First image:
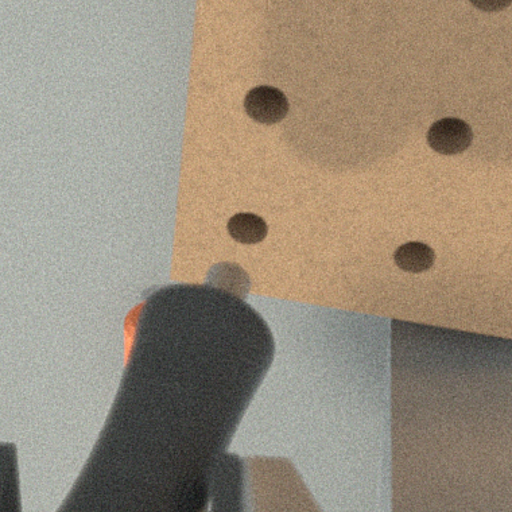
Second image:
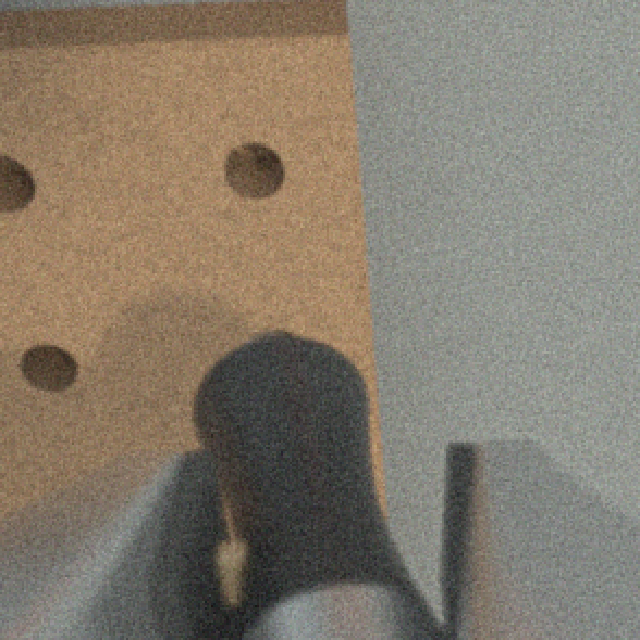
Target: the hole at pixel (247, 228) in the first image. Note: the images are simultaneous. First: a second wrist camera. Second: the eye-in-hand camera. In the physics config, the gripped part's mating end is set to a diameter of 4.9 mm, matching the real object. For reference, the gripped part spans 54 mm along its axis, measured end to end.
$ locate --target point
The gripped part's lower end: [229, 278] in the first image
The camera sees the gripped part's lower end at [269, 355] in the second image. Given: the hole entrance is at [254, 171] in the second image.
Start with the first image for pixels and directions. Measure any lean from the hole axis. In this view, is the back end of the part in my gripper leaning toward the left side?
Yes
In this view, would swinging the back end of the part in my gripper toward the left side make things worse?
Yes
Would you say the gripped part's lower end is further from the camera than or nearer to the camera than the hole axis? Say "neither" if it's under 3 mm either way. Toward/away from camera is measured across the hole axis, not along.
Nearer
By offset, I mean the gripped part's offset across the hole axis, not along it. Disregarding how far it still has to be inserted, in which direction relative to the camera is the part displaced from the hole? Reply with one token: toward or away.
toward
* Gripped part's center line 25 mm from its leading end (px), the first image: [152, 471]
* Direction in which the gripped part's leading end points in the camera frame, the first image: [0.21, -0.52, 0.83]
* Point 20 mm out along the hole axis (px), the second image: [252, 277]
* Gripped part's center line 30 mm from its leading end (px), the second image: [320, 574]
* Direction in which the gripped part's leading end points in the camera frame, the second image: [-0.25, -0.63, 0.73]
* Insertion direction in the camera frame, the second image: [-0.14, -0.65, 0.75]
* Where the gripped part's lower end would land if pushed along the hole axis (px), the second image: [269, 252]
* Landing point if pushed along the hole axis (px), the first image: [251, 178]
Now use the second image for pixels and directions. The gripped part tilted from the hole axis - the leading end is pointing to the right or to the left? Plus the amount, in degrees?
Left, 7°
